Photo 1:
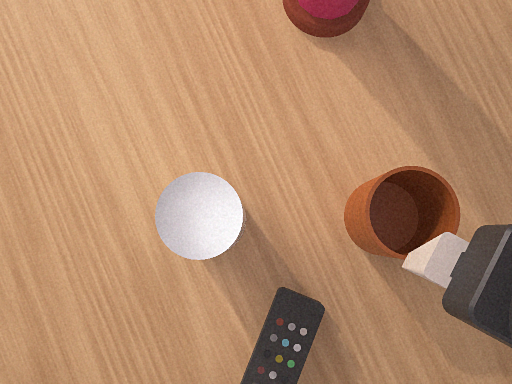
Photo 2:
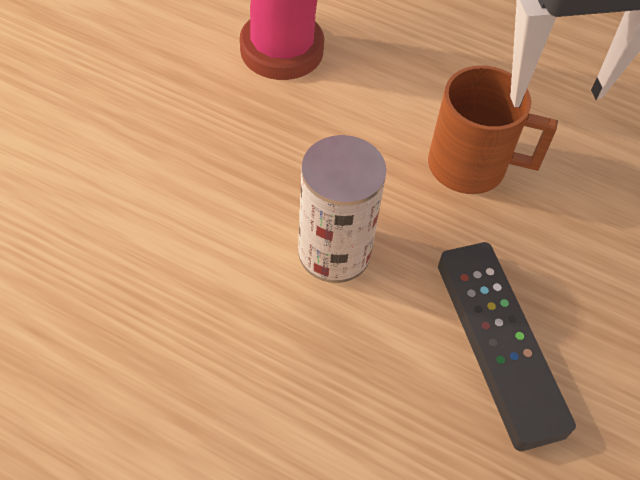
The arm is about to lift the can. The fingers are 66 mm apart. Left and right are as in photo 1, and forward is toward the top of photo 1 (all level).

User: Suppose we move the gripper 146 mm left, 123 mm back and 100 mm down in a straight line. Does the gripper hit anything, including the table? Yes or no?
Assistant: No
